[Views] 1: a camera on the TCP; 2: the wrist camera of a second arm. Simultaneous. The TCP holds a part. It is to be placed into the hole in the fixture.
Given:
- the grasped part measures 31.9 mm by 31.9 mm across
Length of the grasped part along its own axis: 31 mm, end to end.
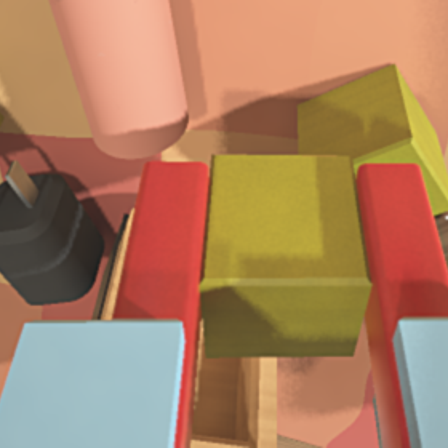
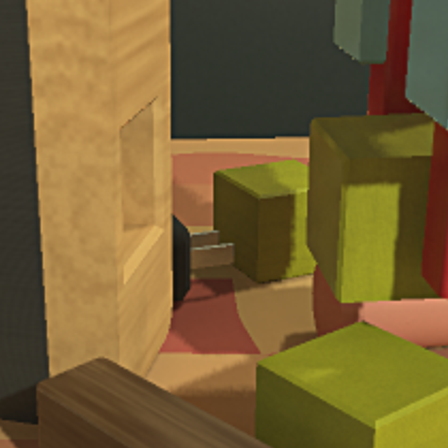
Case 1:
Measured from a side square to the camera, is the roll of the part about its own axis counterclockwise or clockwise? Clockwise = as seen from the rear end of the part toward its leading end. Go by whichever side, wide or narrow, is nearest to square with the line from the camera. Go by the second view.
Counterclockwise
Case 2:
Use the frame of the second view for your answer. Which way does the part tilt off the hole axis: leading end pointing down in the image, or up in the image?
Down
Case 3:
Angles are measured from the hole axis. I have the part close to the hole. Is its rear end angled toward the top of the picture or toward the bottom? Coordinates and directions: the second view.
Top
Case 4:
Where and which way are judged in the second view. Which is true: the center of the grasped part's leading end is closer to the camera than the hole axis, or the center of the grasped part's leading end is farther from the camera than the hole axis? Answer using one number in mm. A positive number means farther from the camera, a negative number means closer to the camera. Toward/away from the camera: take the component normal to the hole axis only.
-8
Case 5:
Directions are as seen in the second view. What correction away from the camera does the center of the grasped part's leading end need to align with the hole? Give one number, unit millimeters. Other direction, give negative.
8
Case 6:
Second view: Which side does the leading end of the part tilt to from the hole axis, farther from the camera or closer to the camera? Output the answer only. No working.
Closer
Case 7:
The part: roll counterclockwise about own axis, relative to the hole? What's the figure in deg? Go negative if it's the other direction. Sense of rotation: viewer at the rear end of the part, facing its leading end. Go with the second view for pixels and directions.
1
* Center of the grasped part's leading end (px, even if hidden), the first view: [278, 290]
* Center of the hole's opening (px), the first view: [196, 363]
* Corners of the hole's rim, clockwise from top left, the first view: [147, 296], [255, 316], [250, 439], [123, 421]
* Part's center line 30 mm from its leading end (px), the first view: [283, 213]
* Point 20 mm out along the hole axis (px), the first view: [217, 330]
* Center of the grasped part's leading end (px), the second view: [322, 206]
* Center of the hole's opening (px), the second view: [144, 184]
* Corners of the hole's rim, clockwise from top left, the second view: [122, 134], [160, 101], [162, 225], [126, 273]
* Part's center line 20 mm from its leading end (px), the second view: [412, 202]
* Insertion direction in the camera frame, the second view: [-0.95, -0.08, 0.29]
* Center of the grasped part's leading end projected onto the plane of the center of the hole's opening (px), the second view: [135, 194]
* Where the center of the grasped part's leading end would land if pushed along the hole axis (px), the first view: [224, 368]
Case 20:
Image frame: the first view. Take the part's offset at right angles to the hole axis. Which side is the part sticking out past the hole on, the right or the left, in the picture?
right
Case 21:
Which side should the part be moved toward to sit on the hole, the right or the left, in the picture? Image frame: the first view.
left
